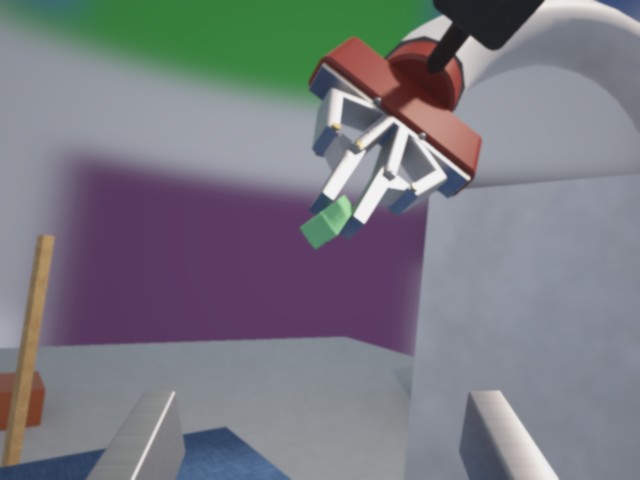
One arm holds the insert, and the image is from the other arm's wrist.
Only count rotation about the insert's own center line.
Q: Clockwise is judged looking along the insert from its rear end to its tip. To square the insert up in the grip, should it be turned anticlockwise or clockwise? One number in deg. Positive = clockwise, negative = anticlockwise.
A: 17.0

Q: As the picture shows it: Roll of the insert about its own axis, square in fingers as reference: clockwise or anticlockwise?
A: clockwise

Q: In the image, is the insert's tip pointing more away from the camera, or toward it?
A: toward

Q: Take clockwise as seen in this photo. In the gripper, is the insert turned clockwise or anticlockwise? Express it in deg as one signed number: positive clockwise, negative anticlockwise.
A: 17.0
